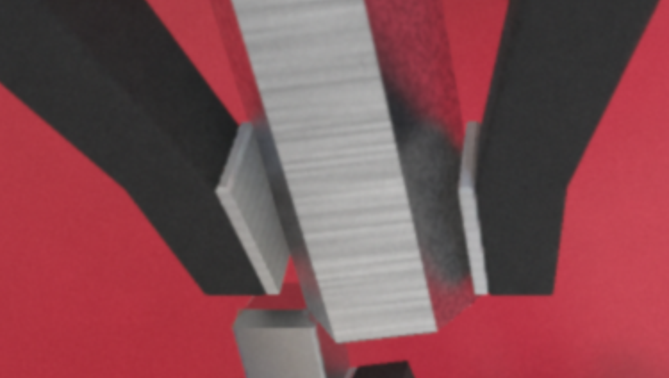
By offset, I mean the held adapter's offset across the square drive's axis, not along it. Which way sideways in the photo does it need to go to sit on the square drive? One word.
left
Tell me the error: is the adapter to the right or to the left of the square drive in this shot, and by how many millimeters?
To the right, 16 millimeters
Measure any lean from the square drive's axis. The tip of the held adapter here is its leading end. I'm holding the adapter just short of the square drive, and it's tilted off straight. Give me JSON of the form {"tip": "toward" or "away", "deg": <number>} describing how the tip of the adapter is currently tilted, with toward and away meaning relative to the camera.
{"tip": "toward", "deg": 3.0}
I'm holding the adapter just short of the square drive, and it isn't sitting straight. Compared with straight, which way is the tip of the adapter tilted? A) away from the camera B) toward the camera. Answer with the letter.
B
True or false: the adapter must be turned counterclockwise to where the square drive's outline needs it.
False
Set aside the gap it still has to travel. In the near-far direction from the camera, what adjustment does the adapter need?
Move it farther from the camera.
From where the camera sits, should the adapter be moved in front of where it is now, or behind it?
behind
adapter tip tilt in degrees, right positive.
5.1
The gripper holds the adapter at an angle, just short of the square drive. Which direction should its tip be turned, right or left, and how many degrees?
Left, 5.1 degrees
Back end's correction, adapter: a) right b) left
a
